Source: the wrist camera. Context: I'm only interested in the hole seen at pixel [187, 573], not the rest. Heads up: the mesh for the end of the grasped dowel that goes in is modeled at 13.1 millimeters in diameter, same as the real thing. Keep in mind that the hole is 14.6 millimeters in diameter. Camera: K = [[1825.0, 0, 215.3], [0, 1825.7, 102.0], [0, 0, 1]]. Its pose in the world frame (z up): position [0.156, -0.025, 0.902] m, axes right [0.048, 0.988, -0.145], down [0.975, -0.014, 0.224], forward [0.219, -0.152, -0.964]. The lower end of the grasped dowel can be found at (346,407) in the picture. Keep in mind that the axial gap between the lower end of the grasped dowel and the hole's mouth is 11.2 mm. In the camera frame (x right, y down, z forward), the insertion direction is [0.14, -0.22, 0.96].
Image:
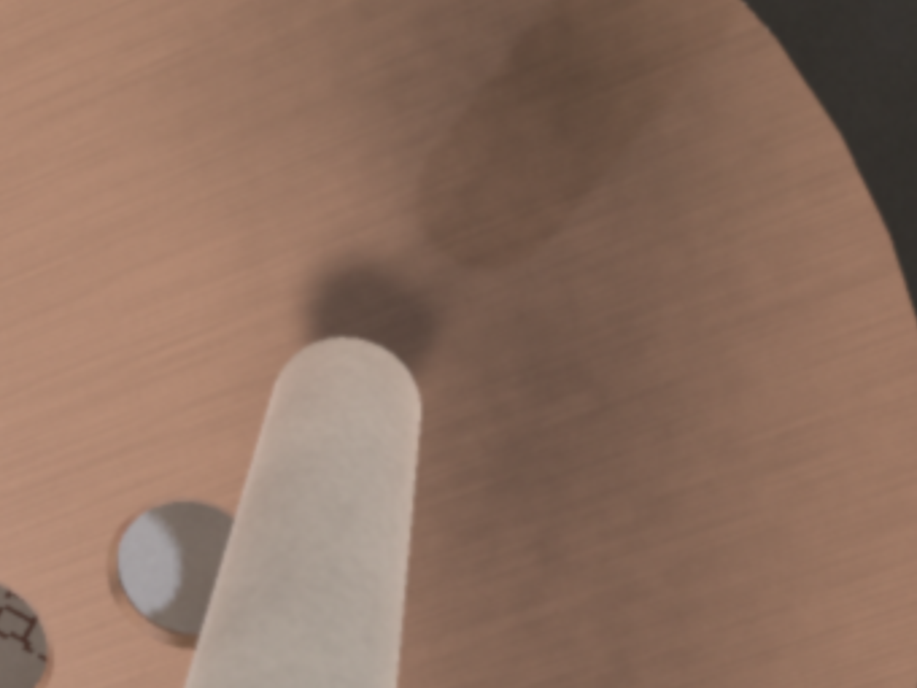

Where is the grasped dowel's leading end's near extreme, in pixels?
(365,340)

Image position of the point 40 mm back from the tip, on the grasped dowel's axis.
(301,638)

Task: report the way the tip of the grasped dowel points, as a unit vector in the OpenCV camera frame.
[0.14, -0.23, 0.96]

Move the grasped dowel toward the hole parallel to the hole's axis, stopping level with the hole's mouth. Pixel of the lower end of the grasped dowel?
(355,362)

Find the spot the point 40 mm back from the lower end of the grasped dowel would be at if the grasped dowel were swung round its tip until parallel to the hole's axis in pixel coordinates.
(300,637)

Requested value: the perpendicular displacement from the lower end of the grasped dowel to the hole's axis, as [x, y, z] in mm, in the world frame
[22.2, -17.1, 0.0]

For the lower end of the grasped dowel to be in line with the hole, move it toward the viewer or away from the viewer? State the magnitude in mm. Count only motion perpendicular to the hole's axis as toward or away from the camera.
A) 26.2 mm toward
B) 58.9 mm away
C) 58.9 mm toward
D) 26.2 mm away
D

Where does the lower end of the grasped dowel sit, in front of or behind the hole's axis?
In front

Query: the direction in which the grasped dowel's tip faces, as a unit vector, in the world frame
[0.00, 0.00, -1.00]

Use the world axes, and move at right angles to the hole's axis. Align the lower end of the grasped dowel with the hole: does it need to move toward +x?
Yes

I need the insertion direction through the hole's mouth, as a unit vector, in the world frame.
[0.00, 0.00, -1.00]

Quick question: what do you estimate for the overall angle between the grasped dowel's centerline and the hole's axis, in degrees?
0 degrees
